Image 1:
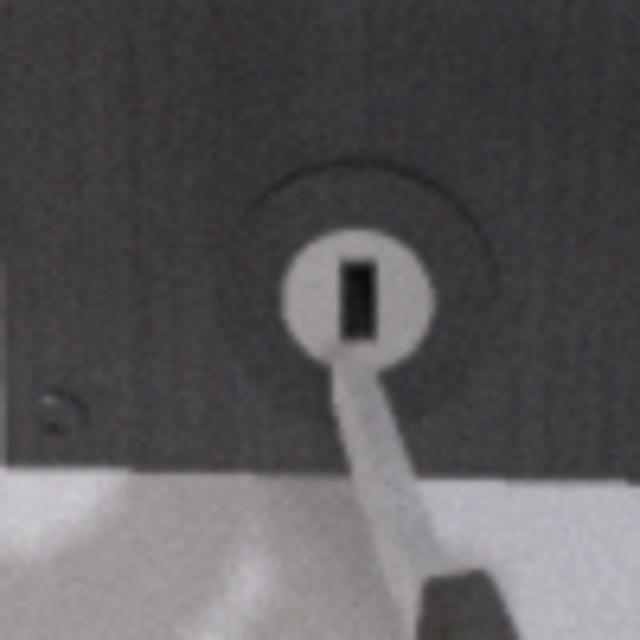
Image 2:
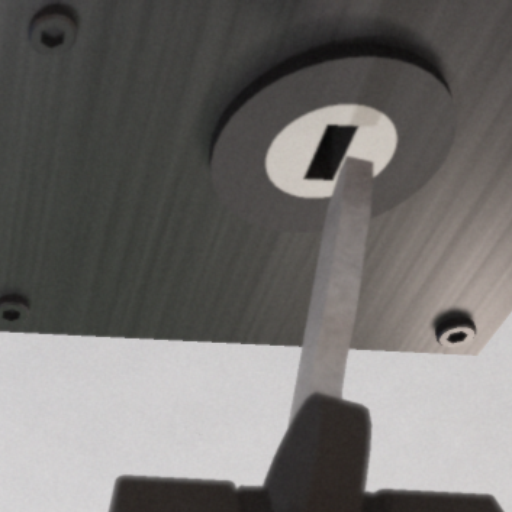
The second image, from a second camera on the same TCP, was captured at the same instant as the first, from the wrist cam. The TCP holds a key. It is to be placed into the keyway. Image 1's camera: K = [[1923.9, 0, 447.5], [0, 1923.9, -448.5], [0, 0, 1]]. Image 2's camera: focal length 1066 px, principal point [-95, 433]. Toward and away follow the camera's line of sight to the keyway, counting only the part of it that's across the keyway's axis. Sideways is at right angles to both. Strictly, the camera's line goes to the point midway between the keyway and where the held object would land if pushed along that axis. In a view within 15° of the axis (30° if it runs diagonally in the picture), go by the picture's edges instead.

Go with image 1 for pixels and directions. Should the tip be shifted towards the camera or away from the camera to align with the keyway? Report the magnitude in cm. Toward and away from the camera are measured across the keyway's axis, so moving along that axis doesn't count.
0.4 cm towards
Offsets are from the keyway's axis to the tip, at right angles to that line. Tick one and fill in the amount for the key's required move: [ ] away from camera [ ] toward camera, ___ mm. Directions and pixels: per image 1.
Toward camera, 4 mm
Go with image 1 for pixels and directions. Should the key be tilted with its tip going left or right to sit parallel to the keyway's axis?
Right
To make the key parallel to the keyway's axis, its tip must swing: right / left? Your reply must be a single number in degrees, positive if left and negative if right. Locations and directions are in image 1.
-16.2
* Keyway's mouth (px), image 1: [357, 301]
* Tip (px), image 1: [346, 377]
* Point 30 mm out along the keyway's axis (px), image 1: [322, 512]
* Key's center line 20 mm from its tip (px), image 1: [398, 525]
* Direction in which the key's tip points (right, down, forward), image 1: [-0.24, -0.14, 0.96]
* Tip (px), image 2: [356, 166]
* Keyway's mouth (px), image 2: [330, 153]
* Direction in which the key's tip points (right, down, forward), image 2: [0.33, -0.78, 0.53]
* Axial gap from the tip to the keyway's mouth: 0.6 cm
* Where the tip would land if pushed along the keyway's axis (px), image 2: [346, 126]
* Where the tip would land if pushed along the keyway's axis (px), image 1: [352, 340]
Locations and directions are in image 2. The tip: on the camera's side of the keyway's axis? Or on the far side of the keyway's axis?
Camera's side
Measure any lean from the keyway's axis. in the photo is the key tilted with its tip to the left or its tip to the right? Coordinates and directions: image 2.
right
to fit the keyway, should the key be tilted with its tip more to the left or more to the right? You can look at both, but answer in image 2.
left
